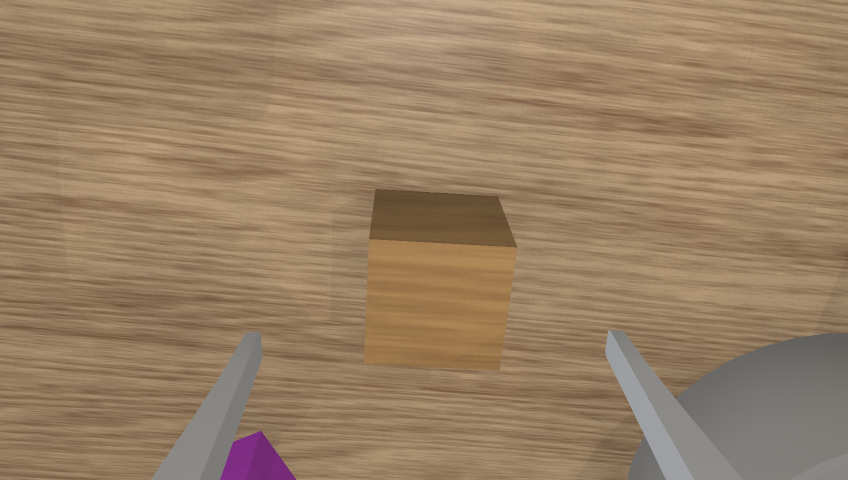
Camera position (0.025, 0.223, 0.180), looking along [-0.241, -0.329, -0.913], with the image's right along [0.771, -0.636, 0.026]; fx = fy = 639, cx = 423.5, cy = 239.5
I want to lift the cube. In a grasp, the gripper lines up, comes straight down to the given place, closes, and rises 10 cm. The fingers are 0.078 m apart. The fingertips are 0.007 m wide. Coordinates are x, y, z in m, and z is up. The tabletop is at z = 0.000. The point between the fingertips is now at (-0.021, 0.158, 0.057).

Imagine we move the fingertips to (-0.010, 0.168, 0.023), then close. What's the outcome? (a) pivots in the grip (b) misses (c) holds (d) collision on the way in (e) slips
c

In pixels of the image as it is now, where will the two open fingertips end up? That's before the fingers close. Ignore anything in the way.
(289, 223) and (584, 223)

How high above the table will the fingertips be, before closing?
0.023 m

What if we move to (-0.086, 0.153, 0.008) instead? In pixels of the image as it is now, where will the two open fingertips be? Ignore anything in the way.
(160, 376) and (403, 374)

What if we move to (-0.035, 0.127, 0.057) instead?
(313, 454) and (628, 450)

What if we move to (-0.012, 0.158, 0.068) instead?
(284, 345) and (659, 343)

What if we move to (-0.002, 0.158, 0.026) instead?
(337, 237) and (633, 236)
